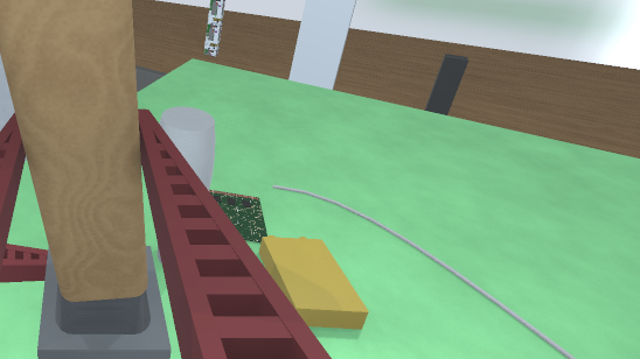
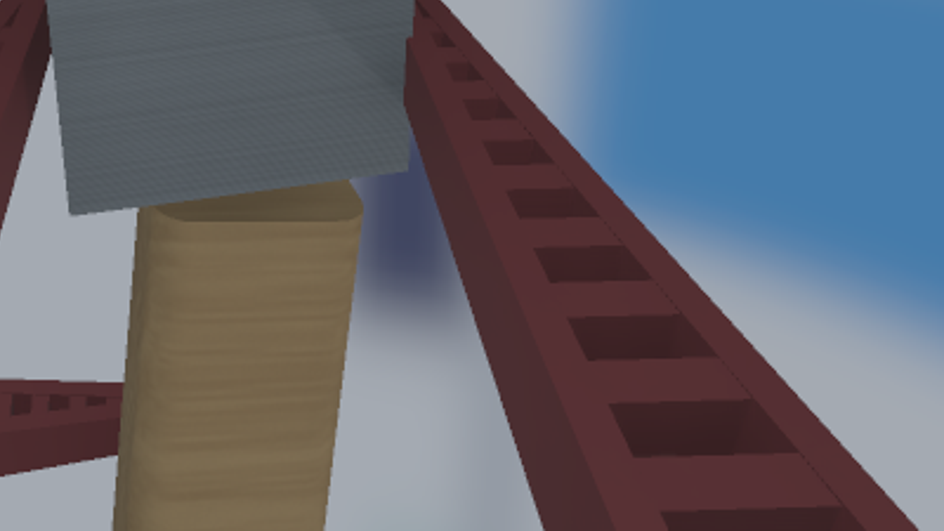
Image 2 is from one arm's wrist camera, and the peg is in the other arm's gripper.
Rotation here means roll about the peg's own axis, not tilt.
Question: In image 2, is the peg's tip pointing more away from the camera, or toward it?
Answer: Toward
